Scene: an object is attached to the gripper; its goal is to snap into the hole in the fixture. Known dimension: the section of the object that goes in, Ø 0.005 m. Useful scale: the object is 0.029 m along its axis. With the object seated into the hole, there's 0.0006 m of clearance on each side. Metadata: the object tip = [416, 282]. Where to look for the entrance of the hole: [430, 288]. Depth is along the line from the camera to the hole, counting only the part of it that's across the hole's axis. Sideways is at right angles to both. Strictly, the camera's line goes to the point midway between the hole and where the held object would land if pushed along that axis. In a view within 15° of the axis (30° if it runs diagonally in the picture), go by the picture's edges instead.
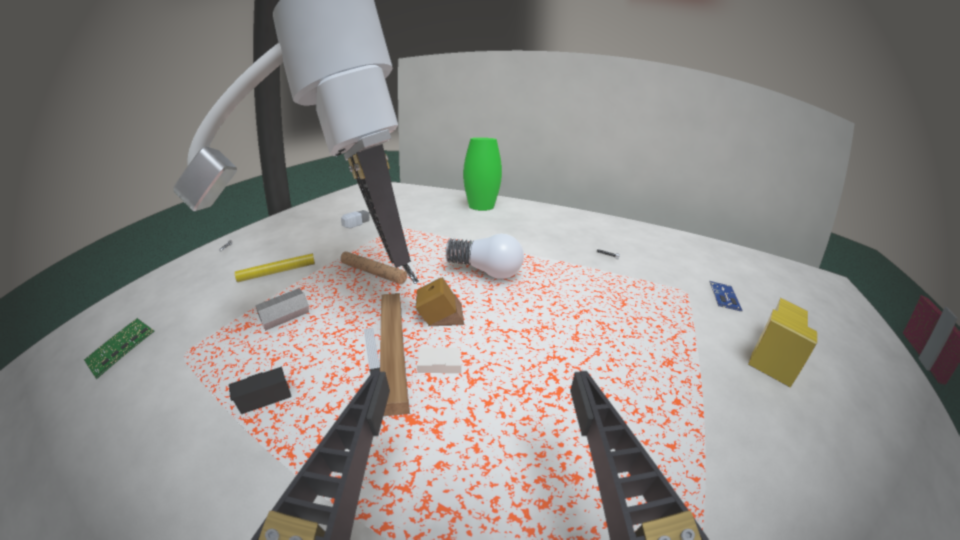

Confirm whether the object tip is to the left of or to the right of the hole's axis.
Left
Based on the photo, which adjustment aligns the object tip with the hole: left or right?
Right
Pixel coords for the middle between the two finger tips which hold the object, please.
[400, 262]
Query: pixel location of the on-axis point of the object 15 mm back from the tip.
[406, 267]
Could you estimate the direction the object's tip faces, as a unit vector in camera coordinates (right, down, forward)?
[0.46, 0.79, 0.41]
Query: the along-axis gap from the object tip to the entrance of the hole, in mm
11 mm
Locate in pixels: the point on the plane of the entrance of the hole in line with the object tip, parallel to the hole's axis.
[424, 292]
